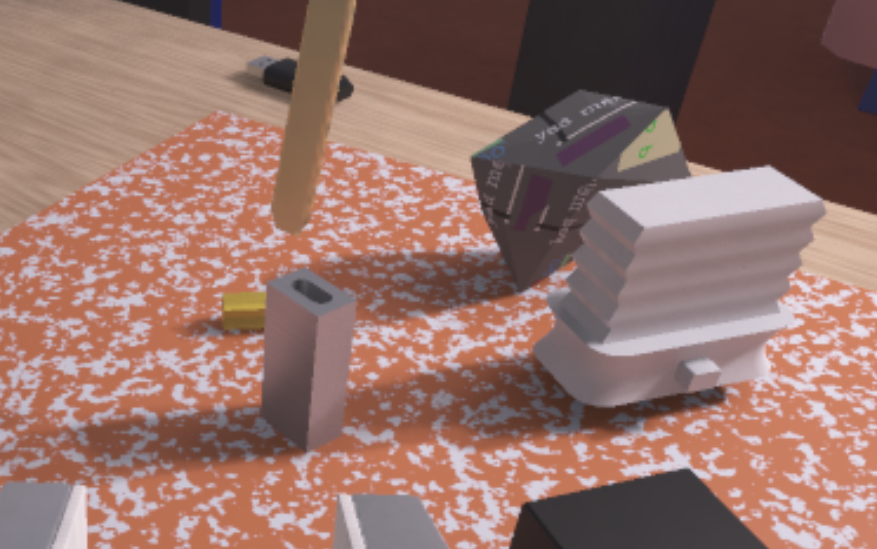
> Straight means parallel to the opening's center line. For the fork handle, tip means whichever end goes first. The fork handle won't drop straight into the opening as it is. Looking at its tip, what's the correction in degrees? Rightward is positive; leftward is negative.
+7.7°
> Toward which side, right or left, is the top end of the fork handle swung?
right
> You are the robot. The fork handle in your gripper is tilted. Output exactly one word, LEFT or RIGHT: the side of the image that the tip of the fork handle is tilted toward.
LEFT
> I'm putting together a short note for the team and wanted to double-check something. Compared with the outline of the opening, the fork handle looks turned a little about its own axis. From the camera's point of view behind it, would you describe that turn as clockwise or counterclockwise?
Counterclockwise
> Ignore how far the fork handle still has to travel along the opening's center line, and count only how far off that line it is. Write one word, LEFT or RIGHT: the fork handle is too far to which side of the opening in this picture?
LEFT
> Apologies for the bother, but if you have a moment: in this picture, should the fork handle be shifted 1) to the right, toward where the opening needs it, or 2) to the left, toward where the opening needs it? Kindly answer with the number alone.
1
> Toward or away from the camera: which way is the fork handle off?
Away from the camera
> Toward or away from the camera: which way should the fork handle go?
Toward the camera
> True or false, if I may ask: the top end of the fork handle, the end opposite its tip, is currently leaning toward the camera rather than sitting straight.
False
